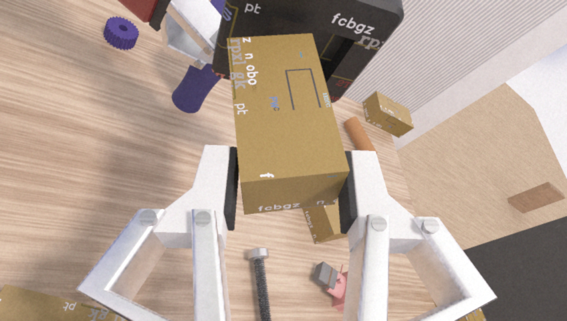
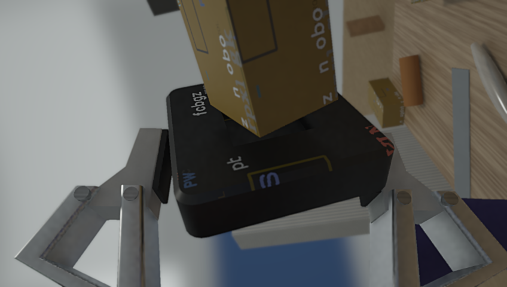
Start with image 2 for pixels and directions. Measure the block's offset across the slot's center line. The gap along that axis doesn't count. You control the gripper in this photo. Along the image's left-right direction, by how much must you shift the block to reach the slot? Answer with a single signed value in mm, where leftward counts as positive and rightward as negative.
+2.1 mm

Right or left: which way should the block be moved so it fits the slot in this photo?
left

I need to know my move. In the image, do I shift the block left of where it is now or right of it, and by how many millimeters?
Left of it, 2.1 mm

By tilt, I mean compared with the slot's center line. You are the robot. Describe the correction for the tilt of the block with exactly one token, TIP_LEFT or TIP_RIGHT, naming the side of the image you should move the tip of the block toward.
TIP_LEFT

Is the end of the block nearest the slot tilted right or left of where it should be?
right

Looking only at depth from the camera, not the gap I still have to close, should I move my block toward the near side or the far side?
Toward the far side.

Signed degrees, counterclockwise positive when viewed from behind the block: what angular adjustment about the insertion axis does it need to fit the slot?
-15

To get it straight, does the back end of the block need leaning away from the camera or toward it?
Toward the camera

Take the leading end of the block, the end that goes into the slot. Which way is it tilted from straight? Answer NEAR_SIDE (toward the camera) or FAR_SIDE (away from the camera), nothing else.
NEAR_SIDE

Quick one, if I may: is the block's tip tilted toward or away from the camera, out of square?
Toward
